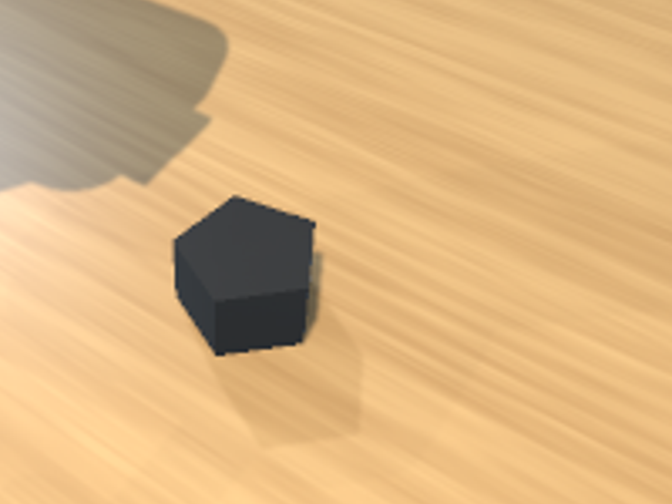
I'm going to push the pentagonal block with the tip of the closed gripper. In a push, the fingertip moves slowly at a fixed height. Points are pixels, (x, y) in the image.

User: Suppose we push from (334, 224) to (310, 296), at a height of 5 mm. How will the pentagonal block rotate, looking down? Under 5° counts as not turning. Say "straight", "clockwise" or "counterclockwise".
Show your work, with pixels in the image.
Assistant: In the image, it goes mostly down.
The center of mass is at (248, 276). Projected to the push's height, it's at (248, 292).
The push's line passes right of the center of mass.
Pushing down, right of the center of mass, turns it clockwise.
Answer: clockwise
